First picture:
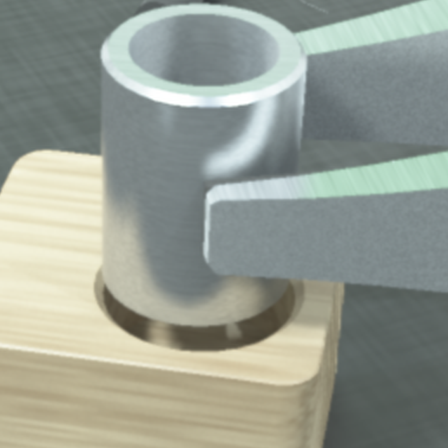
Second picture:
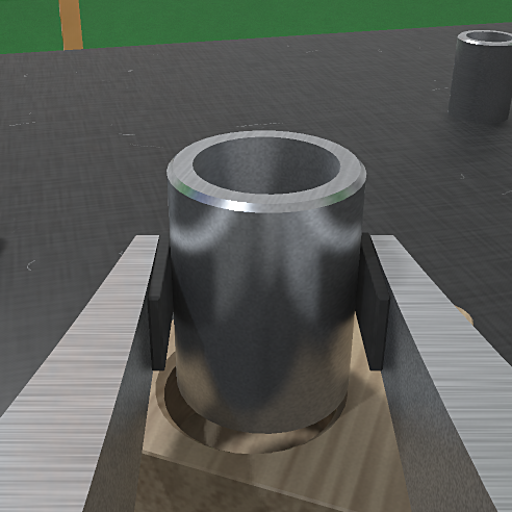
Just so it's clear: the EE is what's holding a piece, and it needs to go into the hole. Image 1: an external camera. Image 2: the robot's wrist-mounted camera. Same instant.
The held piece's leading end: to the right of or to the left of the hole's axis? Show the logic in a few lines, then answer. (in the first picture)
Leading end at [196, 269], hole at [199, 287]
Gap along the axis ≈ 2.8 mm
Pushed straight in, it lands at [195, 280]
Its miss has a component of 3.9 px to the left
Scale that way ≈ 4.86 px/mm
Offset = 3.9 / 4.86 = 0.8 mm
Answer: left
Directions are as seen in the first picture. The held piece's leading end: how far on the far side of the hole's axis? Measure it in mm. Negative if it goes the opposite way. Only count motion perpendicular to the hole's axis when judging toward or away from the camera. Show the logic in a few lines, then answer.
The first picture: leading end at [196, 269], hole at [199, 287]
The second picture: leading end at [262, 372], hole at [251, 383]
Let g be the gap along the axis, d the offset away from the first picture's camera, and s the offset to the right in the first picture
s ≈ -0.8 mm
In the first picture it looks 3.7 mm out along the axis: 0.81 g + 0.59 d = 3.7
In the second picture it looks 2.5 mm across the axis (right is positive): 0.98 d - 0.18 s = 2.5
Solving: g = 2.8 mm, d = 2.4 mm
Answer: 2.4
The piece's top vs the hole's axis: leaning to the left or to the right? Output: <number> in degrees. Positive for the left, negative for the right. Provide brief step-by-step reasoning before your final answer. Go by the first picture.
Leading end at [196, 269]
50 mm back along its center line: [204, 53]
If it were straight, that would be at [204, 53]
The difference has a component of 0.0 px to the right
At about 5.31 px/mm, that's 0.0 / 5.31 = 0.0 mm
Its top leans asin(0.0 / 50) = 0° that way
Answer: 0
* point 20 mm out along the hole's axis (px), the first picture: [202, 206]
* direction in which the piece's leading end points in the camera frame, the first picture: [-0.02, 0.80, 0.60]
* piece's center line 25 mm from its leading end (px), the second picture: [264, 277]
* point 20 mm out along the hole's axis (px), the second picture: [252, 309]
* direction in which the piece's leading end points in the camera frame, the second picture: [0.00, 0.89, 0.45]
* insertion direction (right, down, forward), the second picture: [0.00, 0.89, 0.45]
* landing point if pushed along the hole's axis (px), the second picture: [262, 382]
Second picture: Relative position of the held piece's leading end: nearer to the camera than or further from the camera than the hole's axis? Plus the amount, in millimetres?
0.4 mm further
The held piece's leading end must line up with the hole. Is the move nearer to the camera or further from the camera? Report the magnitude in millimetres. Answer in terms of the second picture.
0.4 mm nearer
